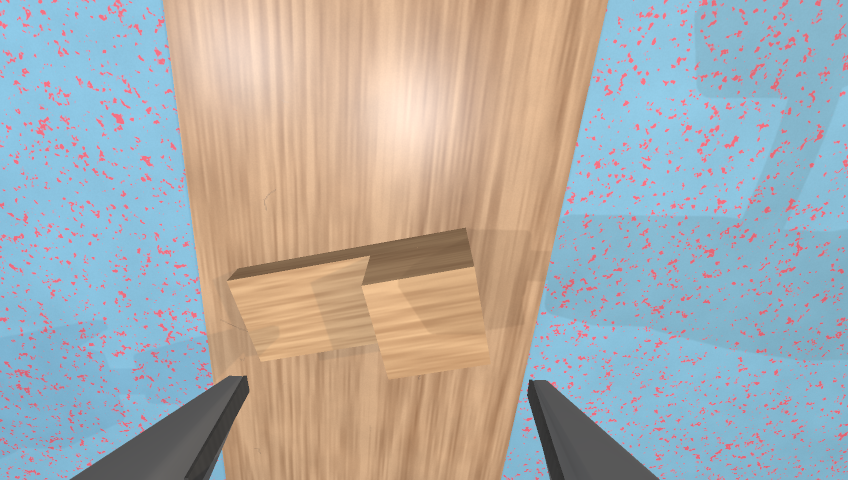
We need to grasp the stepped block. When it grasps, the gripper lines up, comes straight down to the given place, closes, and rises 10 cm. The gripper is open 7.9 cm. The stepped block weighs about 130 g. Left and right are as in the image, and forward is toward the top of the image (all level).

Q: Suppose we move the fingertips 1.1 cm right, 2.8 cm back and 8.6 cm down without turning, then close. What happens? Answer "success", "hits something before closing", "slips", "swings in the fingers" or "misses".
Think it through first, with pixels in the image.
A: Open fingertips: [346, 306] and [507, 308]
Their height above the table: 4.3 cm
Way in: clear.
The fingers overlap it by 0.6 cm from their tips.
Width at the pads: 5.4 cm
Once gripped, the pads press on it about 10° from head-on.
Weight: about 130 g
Center of mass: [389, 301], 2.5 cm horizontally from the middle of where it's gripped
The pads can hold that.
Answer: success

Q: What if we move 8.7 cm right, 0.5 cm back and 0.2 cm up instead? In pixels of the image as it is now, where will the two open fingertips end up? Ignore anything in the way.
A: [557, 403] and [838, 407]

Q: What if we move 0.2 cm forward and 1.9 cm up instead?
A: [217, 430] and [545, 435]
